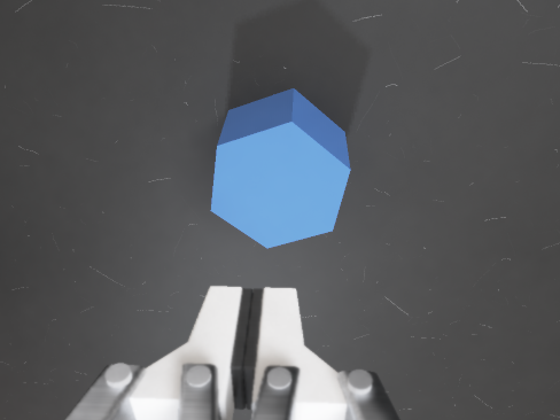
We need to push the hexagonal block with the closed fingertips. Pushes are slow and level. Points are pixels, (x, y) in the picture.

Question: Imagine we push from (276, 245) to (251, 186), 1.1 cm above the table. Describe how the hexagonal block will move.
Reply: It slides, and turns clockwise by about 20° (seen from above).
